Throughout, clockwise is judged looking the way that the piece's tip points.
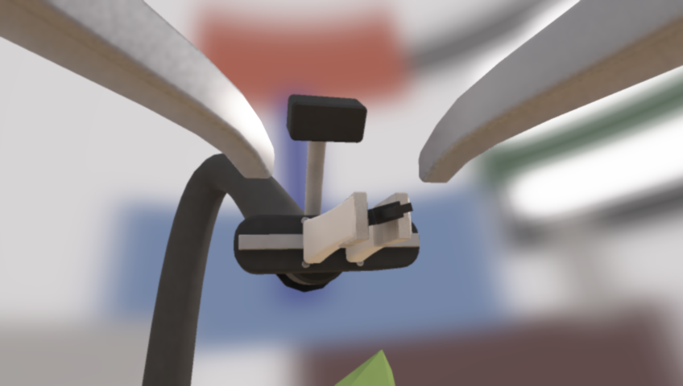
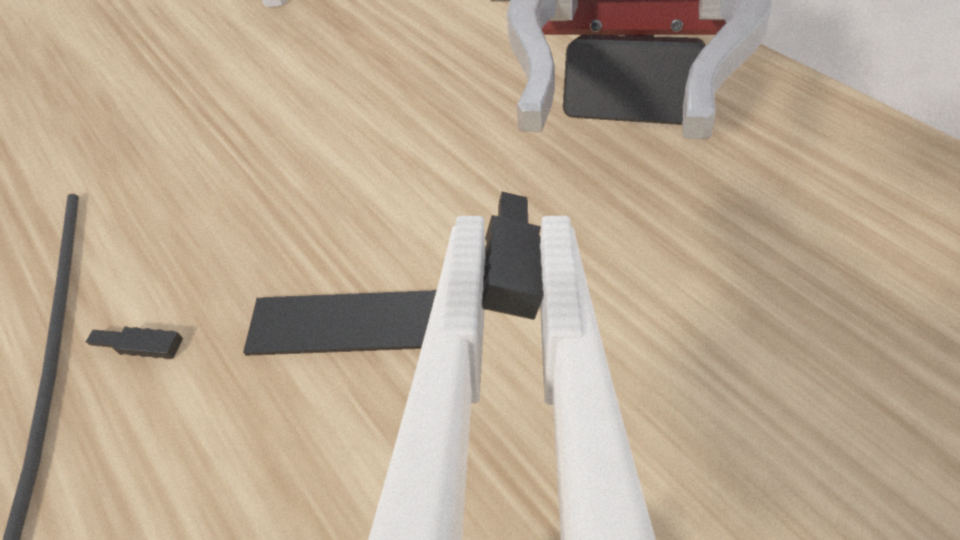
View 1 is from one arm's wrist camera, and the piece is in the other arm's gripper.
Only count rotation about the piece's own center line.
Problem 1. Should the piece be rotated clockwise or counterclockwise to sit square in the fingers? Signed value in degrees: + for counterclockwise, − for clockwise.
15

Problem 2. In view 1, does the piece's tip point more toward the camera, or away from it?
Toward
